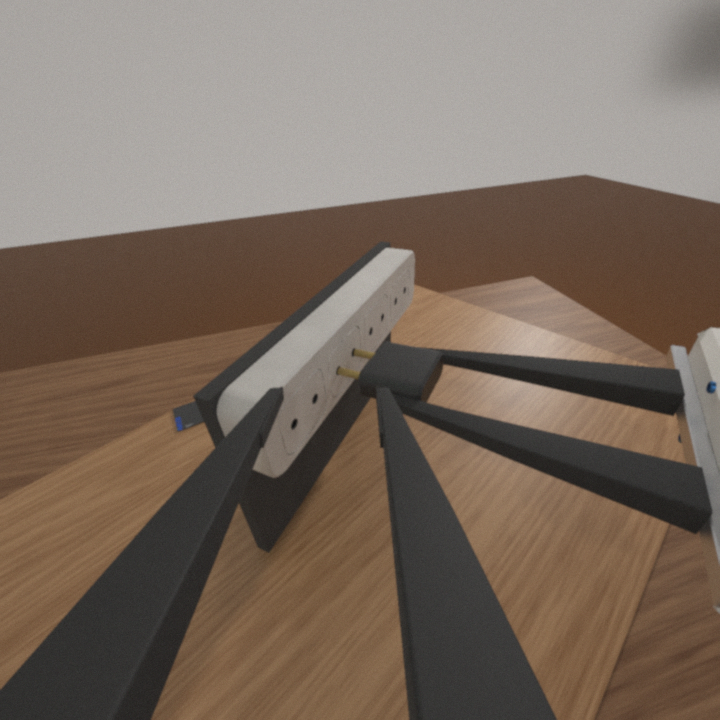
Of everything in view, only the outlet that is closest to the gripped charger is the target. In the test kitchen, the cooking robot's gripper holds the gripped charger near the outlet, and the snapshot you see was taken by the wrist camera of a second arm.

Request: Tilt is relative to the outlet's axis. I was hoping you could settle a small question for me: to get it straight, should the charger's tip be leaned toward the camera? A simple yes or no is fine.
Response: Yes
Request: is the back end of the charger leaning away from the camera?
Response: no
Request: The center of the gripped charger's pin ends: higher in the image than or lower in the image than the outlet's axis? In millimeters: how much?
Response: 0 mm
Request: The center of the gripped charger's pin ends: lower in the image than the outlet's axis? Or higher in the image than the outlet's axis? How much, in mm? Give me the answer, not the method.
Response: 0 mm
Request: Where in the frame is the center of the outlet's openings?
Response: [346, 361]
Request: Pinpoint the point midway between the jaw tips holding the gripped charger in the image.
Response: [397, 373]
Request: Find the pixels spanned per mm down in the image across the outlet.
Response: 1.7
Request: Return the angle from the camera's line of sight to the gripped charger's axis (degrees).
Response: 63
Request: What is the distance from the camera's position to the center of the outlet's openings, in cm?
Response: 21.3 cm
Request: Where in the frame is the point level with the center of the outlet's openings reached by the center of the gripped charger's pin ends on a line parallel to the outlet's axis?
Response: [346, 361]
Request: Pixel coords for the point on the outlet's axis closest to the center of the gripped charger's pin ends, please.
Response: [347, 361]
